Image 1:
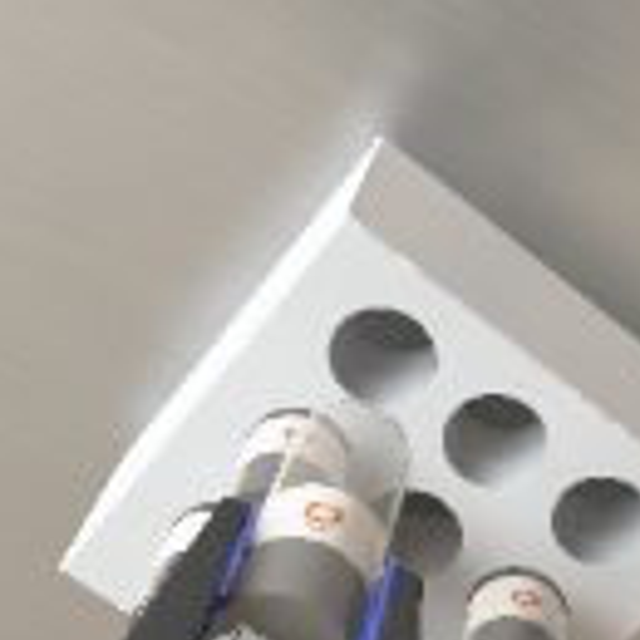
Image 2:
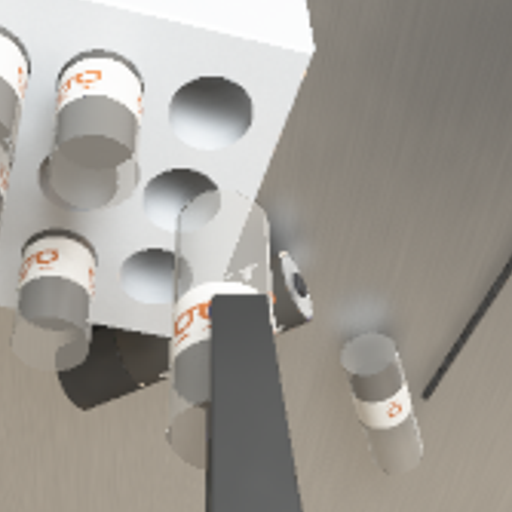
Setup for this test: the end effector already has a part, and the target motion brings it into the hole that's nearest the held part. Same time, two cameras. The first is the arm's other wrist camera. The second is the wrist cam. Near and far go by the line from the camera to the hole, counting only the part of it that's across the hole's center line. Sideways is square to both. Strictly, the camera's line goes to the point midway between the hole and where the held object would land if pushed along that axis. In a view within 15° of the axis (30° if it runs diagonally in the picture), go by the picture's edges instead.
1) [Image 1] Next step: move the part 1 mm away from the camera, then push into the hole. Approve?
Yes. It's already straight, so go ahead.
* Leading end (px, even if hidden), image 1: [354, 451]
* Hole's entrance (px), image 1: [382, 358]
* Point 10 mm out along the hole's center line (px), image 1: [372, 387]
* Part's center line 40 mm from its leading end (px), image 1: [287, 629]
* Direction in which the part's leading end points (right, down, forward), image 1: [0.02, -0.51, 0.86]
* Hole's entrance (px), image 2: [210, 113]
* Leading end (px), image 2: [221, 224]
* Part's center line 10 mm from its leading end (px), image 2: [222, 264]
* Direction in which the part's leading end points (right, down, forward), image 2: [0.03, -0.72, 0.69]
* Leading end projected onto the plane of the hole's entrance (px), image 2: [215, 115]
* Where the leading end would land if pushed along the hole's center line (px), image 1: [386, 353]
